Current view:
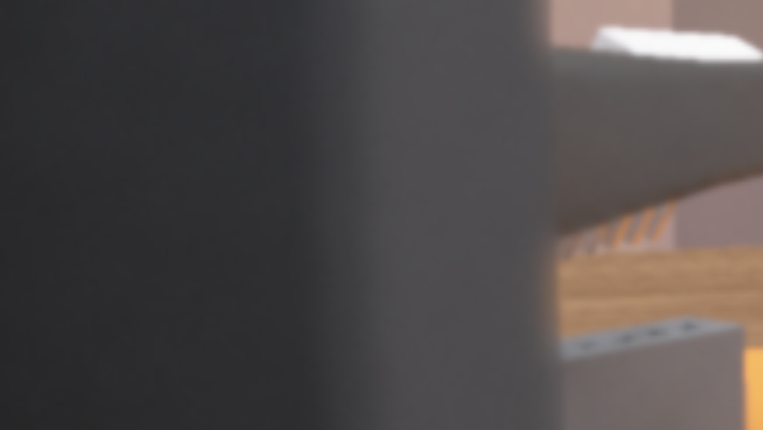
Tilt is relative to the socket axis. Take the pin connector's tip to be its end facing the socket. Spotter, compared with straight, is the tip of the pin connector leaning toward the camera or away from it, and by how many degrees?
Away from the camera, 15°
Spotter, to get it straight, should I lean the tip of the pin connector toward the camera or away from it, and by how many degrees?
Toward the camera, 15°
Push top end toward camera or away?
away
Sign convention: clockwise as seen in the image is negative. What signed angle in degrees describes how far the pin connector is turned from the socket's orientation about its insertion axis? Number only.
22
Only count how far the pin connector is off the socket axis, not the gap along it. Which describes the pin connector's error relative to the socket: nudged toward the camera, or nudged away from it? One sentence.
It's nudged toward the camera.
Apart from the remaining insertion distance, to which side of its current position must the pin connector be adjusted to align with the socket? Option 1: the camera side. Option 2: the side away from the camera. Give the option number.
2
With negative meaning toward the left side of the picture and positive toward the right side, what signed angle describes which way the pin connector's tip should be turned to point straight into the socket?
+26°
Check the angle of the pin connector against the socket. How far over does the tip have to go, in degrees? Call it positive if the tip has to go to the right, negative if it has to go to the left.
+26°
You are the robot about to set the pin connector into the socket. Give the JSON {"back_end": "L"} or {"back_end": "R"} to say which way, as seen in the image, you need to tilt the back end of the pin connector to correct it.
{"back_end": "L"}
